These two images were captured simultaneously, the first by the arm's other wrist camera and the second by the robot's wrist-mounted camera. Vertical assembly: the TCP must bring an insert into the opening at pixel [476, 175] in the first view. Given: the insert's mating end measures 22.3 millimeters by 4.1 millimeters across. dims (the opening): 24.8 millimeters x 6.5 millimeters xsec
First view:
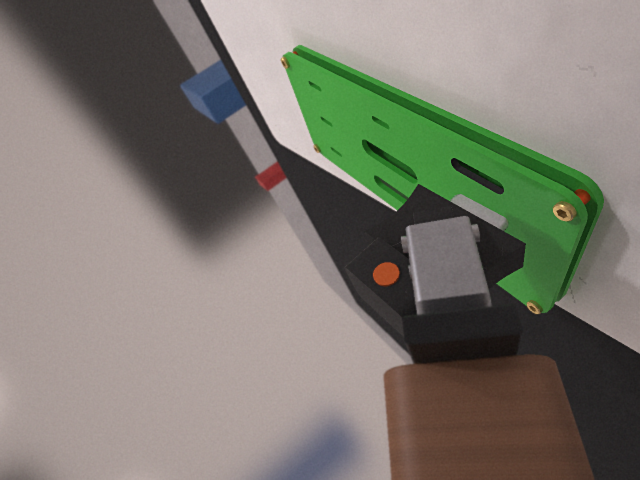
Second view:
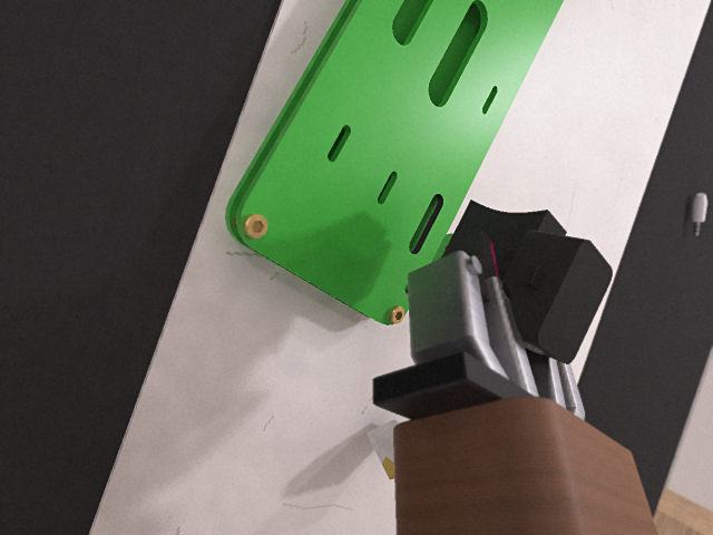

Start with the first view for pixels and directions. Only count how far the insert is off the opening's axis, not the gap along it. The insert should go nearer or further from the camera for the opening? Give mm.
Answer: Further, 7.2 mm.
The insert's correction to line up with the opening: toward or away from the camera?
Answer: Away
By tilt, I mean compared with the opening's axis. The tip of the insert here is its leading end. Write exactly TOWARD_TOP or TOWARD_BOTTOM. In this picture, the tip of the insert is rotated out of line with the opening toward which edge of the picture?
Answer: TOWARD_TOP
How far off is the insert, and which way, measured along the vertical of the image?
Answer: 10.6 mm toward the bottom
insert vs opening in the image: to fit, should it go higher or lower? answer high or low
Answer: high
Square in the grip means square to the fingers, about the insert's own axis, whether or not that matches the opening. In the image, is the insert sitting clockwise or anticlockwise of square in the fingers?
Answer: anticlockwise
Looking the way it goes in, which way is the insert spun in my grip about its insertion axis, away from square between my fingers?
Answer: Counterclockwise
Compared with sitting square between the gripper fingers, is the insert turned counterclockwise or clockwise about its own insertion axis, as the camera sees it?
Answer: Counterclockwise
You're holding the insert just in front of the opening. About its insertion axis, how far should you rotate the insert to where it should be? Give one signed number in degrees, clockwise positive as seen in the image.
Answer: +2°
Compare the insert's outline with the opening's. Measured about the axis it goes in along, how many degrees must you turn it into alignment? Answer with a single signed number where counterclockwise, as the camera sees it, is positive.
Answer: -2 degrees
